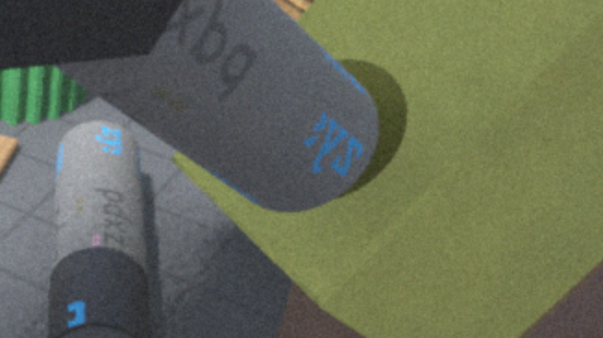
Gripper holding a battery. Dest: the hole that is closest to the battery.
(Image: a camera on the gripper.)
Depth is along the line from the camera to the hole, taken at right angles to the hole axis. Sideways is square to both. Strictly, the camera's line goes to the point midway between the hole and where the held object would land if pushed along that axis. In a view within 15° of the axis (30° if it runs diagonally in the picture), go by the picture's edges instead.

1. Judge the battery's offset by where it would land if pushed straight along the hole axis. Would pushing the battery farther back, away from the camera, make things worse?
No

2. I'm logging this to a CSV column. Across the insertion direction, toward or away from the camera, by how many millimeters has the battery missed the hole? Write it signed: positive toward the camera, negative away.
6.0

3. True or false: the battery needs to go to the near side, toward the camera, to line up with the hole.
False

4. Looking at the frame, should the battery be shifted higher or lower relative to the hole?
Higher

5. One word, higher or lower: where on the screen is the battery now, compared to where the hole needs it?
lower

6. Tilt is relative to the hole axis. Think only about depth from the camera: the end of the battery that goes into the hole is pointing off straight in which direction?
Away from the camera

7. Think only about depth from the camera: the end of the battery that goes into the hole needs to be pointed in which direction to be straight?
Toward the camera

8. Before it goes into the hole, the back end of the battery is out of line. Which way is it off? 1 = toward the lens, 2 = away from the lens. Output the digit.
1
